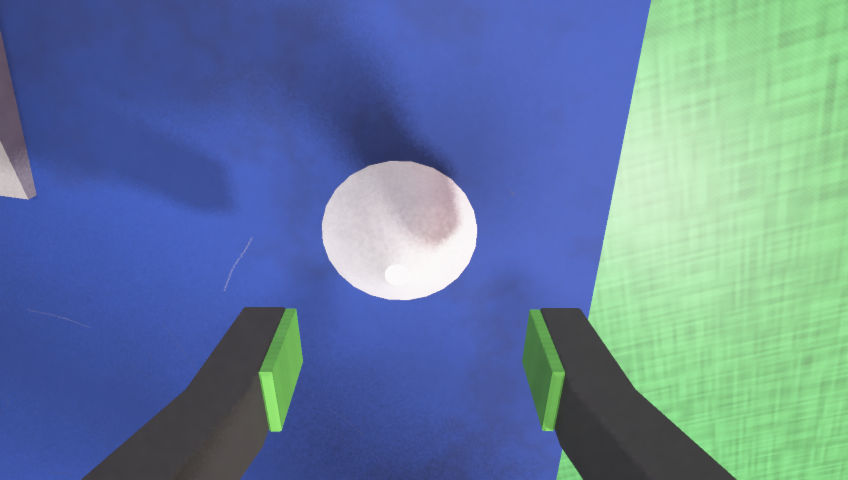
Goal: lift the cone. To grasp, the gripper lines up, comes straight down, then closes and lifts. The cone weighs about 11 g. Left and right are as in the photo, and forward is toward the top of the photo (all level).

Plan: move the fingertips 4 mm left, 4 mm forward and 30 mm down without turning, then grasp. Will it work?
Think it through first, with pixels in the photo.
Open fingertips: [309, 245] and [488, 247]
Their height above the table: 13 mm
Way in: clear.
The fingers overlap it by 8 mm from their tips.
They meet a corner or a slope.
That's too steep for friction to hold.
Answer: No
